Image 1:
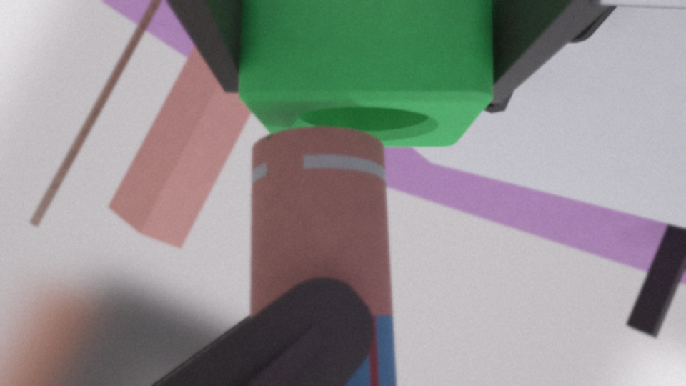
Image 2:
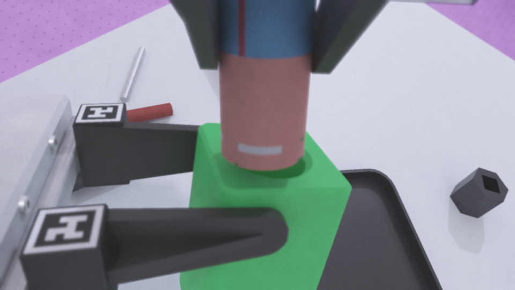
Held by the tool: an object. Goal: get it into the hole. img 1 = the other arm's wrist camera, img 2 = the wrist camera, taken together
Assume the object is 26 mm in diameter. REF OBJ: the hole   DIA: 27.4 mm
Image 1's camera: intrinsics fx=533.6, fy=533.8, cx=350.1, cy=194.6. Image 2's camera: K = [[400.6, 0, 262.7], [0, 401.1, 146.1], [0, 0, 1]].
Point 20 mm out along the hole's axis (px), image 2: [280, 99]
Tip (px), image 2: [262, 150]
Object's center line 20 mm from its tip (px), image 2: [264, 89]
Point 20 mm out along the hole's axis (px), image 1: [361, 222]
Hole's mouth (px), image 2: [268, 152]

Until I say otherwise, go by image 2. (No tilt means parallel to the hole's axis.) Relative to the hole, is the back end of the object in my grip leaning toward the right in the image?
No
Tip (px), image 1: [318, 149]

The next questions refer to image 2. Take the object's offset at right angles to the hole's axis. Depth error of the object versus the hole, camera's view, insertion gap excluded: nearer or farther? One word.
nearer
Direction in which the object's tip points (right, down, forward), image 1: [-0.04, -0.97, 0.25]
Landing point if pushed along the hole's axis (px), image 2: [259, 166]

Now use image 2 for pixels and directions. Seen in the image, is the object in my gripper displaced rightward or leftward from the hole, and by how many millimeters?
Leftward, 2.0 mm
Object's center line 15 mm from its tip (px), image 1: [320, 224]
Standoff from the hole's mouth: 6.0 mm
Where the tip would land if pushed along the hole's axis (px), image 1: [319, 119]
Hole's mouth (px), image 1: [362, 126]
